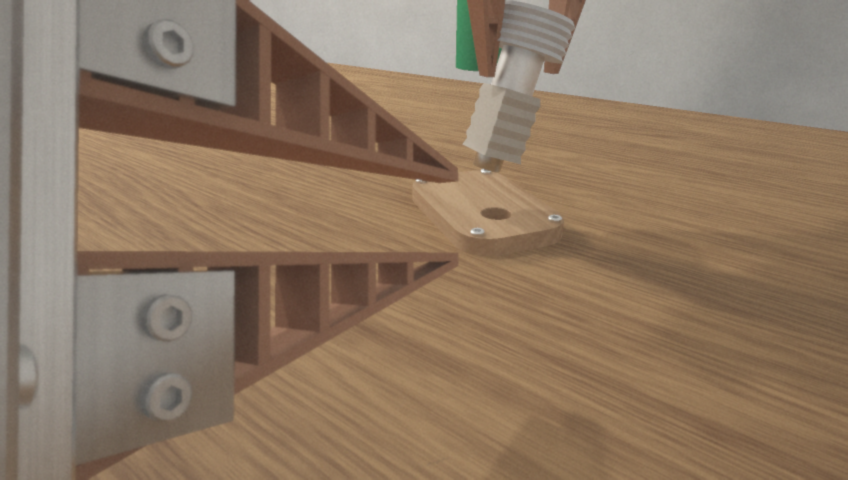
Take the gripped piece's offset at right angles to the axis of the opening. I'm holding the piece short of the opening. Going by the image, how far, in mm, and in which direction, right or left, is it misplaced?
4 mm, left
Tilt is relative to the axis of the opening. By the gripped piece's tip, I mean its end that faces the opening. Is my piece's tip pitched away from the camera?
No.
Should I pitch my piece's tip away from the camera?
Yes.
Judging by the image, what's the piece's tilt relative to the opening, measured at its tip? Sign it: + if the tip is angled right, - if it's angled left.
-15°
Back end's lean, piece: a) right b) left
a
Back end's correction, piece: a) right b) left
b
